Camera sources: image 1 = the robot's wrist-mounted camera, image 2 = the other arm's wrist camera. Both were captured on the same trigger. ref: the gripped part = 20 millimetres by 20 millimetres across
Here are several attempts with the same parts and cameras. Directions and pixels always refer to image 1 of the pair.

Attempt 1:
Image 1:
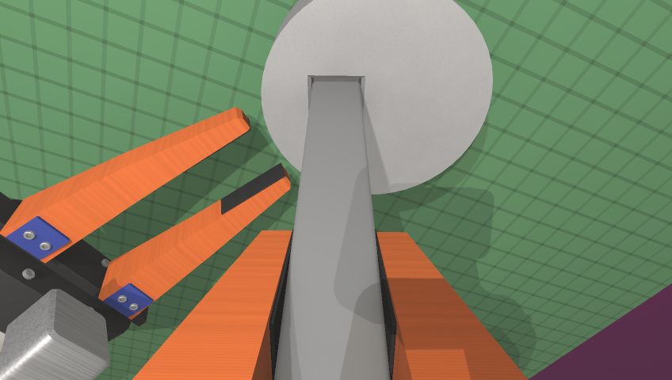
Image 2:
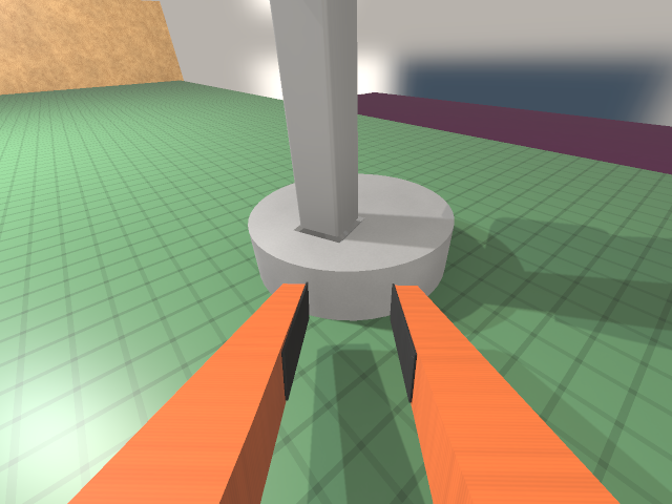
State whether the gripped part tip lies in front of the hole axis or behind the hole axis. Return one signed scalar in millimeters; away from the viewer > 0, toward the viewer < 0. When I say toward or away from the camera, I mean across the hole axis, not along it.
0
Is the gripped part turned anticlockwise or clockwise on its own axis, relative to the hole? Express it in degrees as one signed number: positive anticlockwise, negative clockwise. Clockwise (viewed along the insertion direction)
0.0
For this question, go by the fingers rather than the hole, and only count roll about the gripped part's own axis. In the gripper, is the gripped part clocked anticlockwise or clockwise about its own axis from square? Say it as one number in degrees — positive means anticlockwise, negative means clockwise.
0.0
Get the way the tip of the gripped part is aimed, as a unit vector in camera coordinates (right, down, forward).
[0.01, -0.63, 0.78]

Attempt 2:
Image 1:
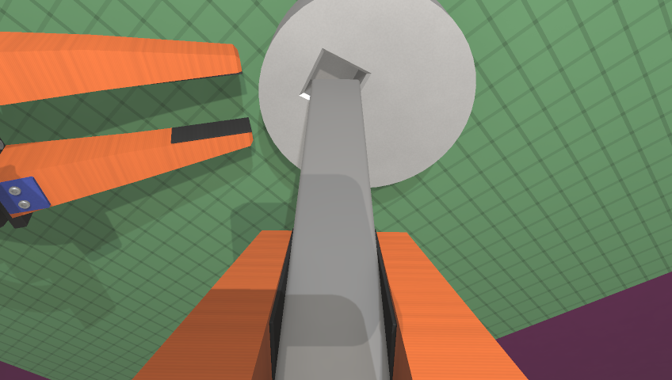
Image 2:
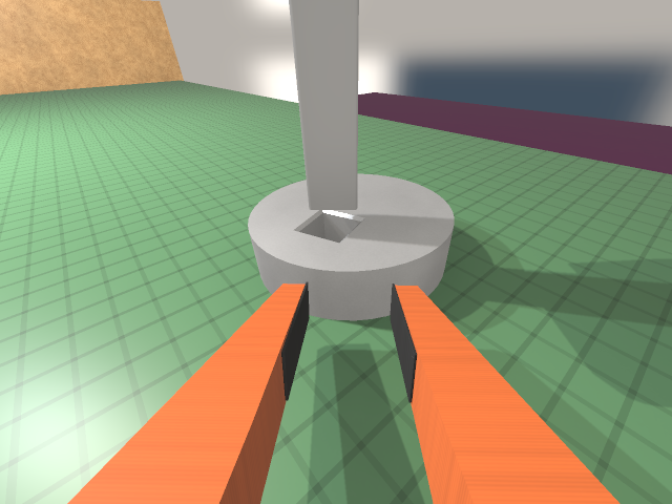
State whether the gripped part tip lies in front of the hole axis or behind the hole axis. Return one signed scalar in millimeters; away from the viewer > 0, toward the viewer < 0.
3
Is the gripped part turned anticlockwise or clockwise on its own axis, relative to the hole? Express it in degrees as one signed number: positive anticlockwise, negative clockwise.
26.6
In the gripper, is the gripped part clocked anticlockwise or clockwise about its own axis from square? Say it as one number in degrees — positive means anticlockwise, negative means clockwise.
0.0
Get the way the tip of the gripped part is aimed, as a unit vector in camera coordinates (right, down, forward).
[0.01, -0.64, 0.77]

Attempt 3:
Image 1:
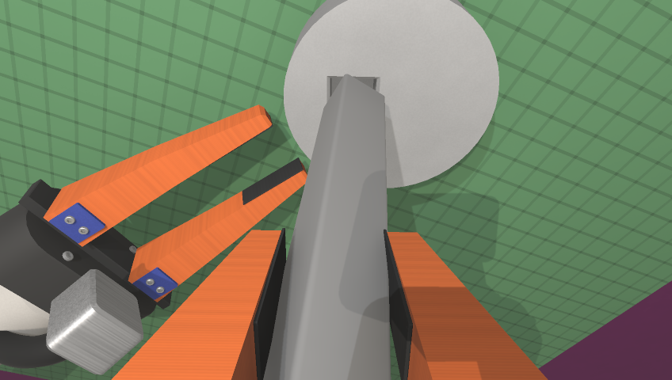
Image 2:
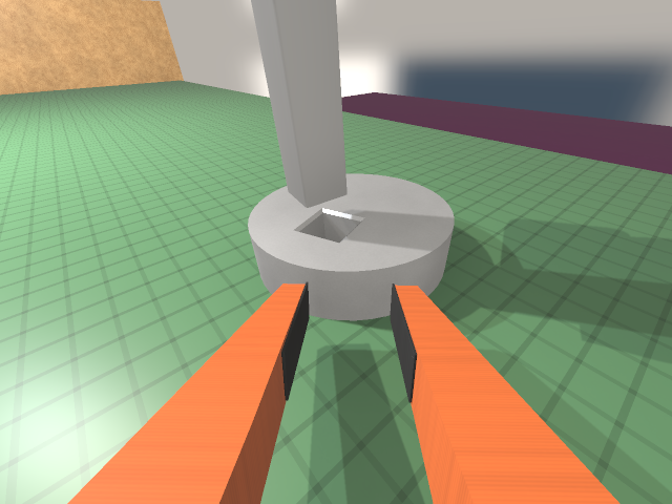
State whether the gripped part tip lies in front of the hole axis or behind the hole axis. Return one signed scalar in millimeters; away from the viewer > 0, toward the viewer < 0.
-6
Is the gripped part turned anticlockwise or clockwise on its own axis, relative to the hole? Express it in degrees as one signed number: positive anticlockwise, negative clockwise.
-29.5
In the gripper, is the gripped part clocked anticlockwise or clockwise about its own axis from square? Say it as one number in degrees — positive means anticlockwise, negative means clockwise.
-29.5
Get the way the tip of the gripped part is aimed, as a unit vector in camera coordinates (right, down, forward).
[0.09, -0.63, 0.77]

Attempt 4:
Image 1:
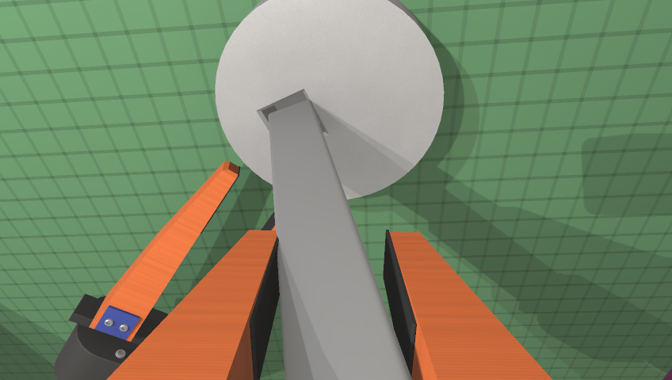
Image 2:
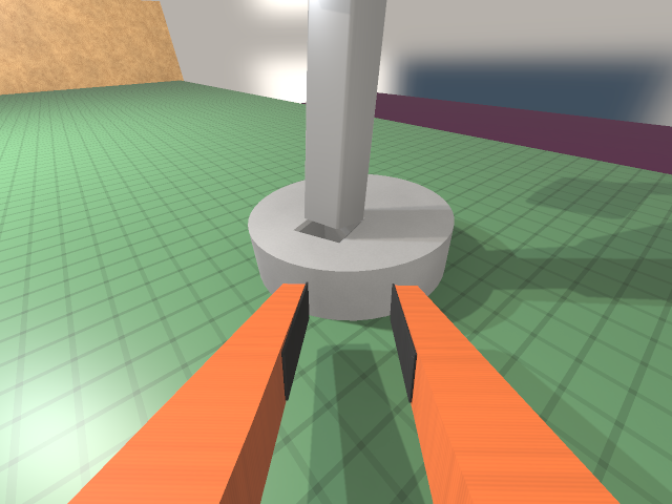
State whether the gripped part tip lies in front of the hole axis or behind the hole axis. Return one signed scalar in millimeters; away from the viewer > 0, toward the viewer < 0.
0
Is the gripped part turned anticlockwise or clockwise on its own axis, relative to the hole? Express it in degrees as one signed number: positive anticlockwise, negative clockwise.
-8.7
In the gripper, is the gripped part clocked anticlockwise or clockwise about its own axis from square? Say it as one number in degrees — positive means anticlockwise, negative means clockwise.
17.8
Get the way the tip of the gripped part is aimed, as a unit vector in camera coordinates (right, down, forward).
[-0.16, -0.52, 0.84]
